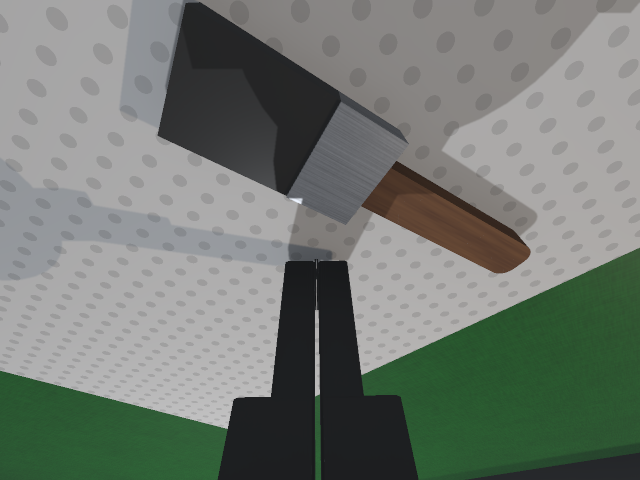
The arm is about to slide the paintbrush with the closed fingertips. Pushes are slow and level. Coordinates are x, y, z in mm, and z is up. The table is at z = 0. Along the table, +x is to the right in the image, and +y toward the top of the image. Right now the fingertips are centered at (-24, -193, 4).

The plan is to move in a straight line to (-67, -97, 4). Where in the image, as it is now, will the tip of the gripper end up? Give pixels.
(158, 19)

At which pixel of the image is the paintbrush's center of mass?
(361, 173)

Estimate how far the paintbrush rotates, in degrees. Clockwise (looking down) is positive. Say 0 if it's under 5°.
20

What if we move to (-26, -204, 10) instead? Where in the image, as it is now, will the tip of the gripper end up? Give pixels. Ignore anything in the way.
(313, 290)

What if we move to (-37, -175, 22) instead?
(285, 266)
